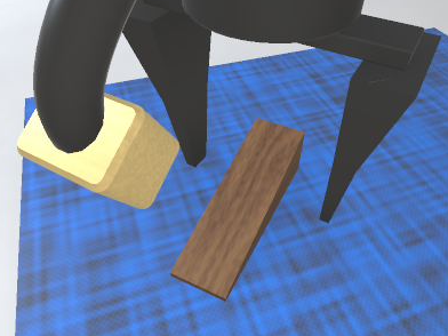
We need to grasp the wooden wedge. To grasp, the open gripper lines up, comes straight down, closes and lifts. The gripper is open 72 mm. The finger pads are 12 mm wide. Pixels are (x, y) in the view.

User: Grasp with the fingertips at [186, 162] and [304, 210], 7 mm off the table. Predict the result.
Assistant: It's held firmly, and lifts cleanly.
